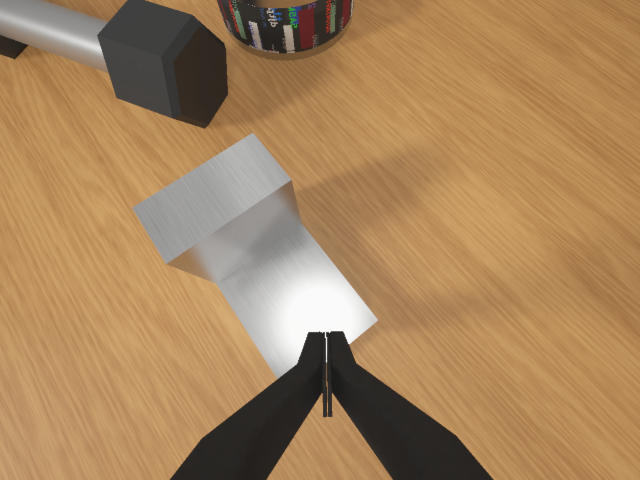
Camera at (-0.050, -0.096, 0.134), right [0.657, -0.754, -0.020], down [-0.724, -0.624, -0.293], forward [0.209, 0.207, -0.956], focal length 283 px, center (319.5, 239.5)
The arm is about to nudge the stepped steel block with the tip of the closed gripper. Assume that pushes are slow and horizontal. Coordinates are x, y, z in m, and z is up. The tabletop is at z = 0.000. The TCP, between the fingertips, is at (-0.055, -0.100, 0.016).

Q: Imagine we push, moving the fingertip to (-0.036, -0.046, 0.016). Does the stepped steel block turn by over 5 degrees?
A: Yes.

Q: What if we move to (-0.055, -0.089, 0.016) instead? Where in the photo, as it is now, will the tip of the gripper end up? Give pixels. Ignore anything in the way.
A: (303, 324)

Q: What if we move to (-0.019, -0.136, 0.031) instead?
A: (475, 336)

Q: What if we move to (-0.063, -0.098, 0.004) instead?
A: (309, 355)

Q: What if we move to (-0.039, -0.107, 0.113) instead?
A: (547, 309)

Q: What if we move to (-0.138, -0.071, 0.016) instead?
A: (109, 475)
